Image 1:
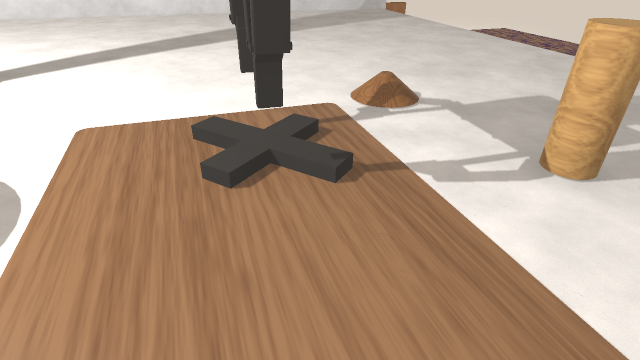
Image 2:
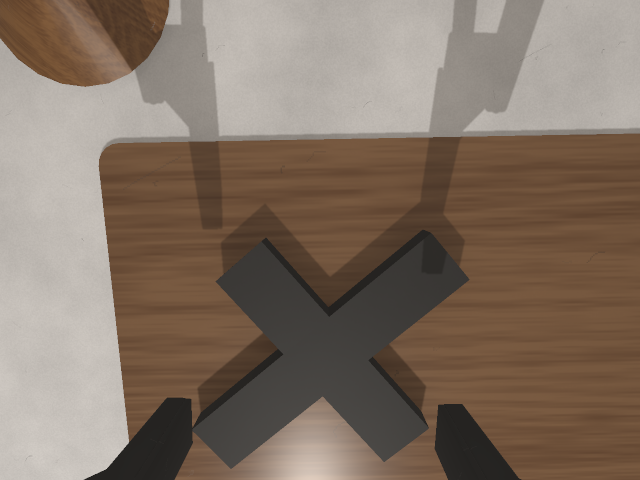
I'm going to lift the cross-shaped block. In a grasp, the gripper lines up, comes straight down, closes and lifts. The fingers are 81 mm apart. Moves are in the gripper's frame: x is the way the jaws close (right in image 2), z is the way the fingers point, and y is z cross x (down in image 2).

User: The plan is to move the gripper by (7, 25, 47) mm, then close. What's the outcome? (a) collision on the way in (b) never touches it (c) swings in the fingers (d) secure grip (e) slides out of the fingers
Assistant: a
